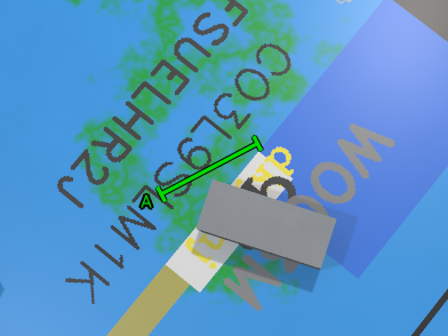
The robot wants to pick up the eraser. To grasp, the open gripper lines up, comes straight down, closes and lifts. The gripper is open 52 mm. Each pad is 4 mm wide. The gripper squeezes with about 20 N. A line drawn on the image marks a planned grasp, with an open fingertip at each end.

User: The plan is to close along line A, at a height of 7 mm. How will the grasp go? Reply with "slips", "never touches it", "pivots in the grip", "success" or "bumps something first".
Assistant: never touches it
